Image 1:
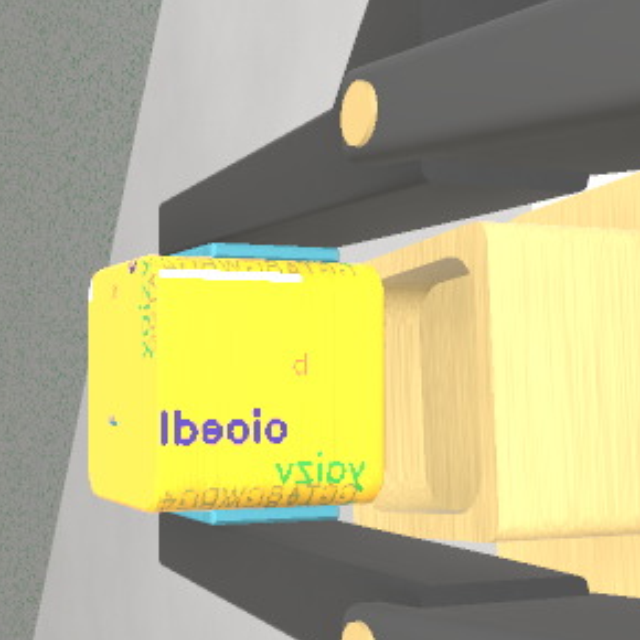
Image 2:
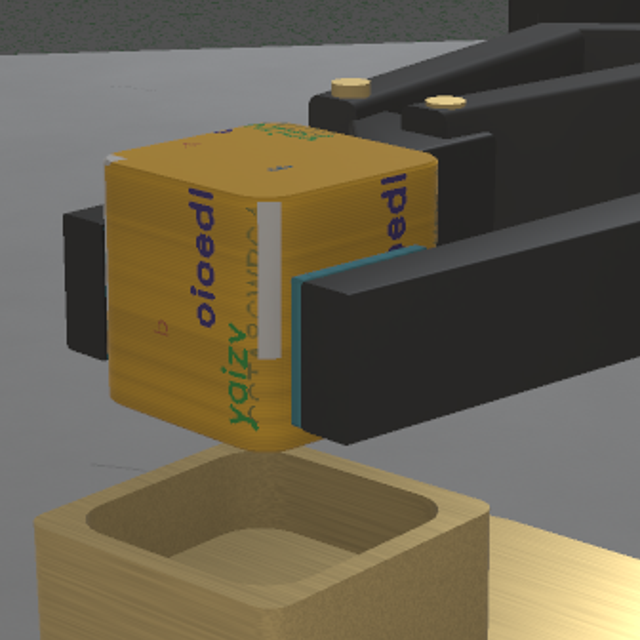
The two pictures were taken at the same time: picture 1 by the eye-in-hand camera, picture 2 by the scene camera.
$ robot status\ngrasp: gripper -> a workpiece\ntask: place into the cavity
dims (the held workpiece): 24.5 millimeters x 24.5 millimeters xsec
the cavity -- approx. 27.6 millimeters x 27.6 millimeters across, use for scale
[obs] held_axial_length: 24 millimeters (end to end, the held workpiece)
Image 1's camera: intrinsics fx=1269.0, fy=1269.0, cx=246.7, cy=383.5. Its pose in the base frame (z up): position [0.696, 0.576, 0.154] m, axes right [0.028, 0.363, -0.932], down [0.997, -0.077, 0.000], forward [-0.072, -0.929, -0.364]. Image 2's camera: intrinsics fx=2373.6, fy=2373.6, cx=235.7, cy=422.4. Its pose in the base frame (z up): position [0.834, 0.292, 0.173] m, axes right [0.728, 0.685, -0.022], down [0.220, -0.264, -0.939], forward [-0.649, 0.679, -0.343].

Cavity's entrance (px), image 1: [413, 390]
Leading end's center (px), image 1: [331, 384]
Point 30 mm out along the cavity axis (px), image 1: [160, 391]
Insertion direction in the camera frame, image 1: [0.93, 0.00, 0.36]
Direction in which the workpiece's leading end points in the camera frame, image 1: [0.92, 0.00, 0.38]
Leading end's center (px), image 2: [271, 398]
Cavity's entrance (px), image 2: [262, 513]
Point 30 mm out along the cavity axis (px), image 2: [256, 217]
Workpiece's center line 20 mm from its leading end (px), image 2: [270, 197]
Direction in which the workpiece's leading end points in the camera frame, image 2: [0.01, 0.94, 0.33]
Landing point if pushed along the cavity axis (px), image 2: [273, 505]
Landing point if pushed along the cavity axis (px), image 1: [423, 383]
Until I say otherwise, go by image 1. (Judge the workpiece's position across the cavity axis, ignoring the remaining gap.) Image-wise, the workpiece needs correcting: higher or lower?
Lower
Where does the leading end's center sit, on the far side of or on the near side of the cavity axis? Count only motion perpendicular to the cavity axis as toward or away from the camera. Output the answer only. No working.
Near side
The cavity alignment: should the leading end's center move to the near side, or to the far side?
Far side
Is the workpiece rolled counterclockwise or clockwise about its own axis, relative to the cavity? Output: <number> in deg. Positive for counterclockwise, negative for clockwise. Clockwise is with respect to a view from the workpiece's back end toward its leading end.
-4
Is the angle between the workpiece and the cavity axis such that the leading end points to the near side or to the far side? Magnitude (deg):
Far side, 1°
